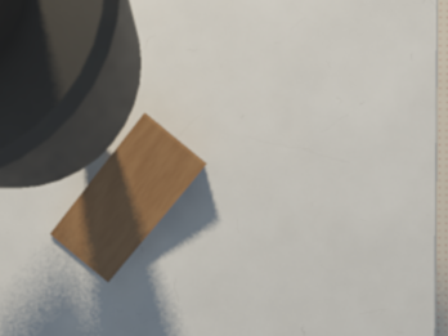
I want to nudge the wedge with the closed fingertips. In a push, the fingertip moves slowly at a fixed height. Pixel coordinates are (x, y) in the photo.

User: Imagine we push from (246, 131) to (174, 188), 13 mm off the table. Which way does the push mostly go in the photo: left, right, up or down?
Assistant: left

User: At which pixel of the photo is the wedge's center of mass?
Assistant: (139, 184)

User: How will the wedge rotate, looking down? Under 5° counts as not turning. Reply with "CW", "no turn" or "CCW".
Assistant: CW
